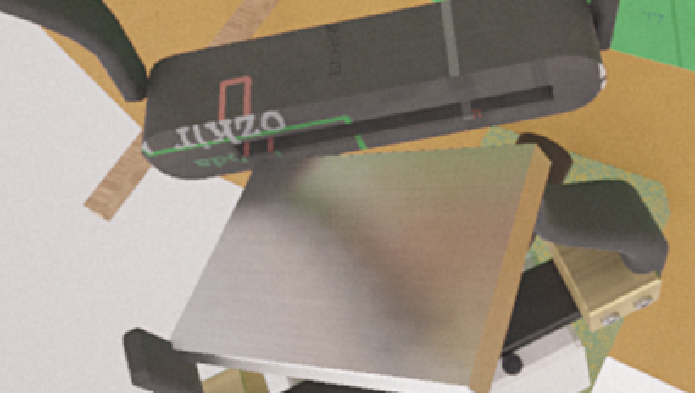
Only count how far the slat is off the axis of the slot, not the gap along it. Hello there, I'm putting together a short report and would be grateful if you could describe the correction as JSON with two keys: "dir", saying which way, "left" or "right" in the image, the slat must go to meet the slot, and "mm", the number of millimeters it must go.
{"dir": "right", "mm": 1.1}
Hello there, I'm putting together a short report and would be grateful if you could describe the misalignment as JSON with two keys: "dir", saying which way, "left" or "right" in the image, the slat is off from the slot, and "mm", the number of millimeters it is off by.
{"dir": "left", "mm": 1.1}
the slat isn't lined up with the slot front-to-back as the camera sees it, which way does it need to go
back, away from the camera
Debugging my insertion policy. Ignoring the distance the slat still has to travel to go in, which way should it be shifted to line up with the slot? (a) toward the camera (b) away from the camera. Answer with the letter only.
b
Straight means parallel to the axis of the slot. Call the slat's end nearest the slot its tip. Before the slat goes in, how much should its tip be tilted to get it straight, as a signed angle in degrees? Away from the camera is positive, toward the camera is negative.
-2°
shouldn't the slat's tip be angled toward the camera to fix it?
yes
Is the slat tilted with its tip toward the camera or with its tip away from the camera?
It's tilted 2° with its tip away from the camera.
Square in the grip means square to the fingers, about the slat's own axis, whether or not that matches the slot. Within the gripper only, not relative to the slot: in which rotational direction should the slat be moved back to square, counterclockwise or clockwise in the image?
Clockwise
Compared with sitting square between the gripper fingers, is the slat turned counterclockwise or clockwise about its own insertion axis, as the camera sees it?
Counterclockwise
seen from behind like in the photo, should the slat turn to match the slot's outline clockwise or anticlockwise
clockwise
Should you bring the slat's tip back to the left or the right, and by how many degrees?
The left, 23°
